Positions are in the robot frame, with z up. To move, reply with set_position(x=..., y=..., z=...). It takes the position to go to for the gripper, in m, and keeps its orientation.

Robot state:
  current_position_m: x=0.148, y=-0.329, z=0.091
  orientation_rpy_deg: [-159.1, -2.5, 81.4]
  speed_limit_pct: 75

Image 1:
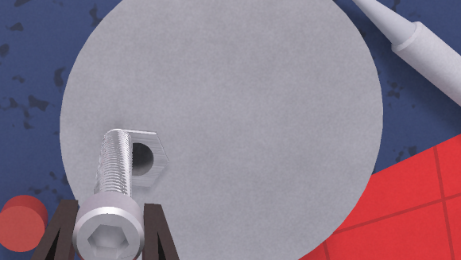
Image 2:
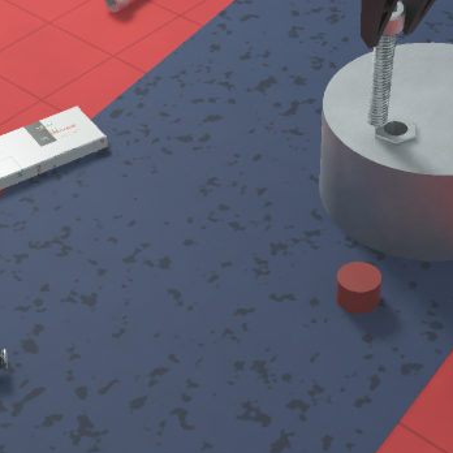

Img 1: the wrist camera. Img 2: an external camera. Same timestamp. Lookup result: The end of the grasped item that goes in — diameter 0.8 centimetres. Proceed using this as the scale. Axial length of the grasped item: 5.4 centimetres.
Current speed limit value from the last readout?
75%
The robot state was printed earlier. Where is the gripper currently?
x=0.148, y=-0.329, z=0.091
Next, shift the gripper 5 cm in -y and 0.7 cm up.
set_position(x=0.148, y=-0.379, z=0.098)
